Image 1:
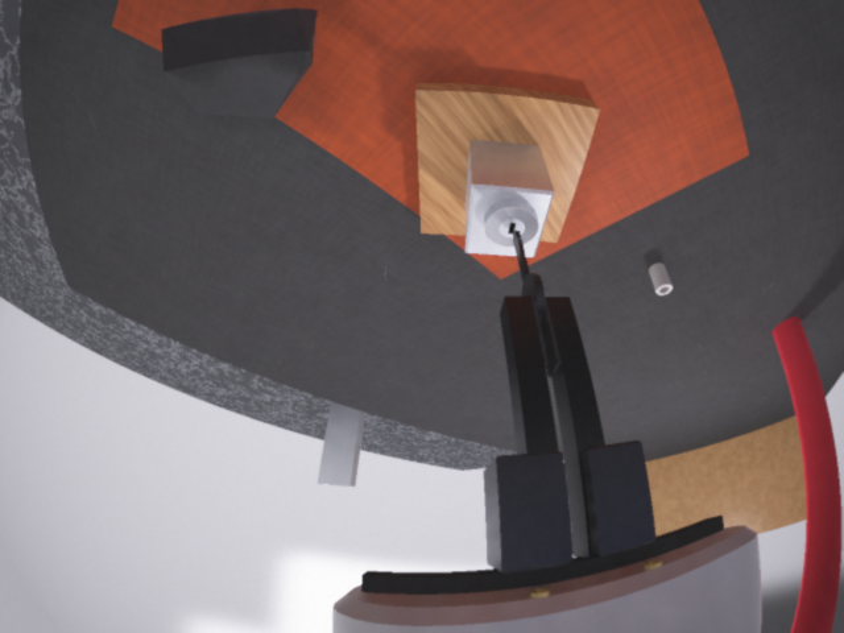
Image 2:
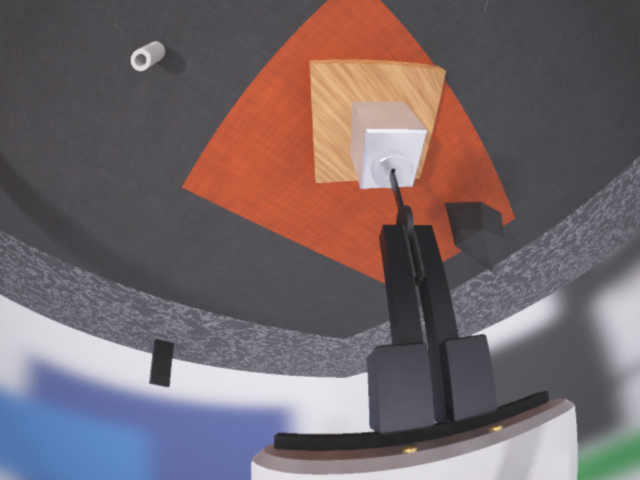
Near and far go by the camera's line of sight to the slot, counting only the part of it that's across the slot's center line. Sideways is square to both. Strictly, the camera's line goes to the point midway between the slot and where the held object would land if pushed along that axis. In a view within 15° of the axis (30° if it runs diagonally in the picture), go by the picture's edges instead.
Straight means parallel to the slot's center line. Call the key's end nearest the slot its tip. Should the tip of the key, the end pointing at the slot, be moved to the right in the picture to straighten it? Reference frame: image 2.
No
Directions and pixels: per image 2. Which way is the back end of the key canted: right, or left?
It's canted left.
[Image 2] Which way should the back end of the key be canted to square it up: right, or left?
It should be canted right.
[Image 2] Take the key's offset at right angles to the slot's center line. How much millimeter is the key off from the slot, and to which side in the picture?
1.2 mm to the left
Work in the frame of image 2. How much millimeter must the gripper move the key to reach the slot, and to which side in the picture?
1.2 mm to the right
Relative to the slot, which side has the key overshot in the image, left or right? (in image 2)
Left
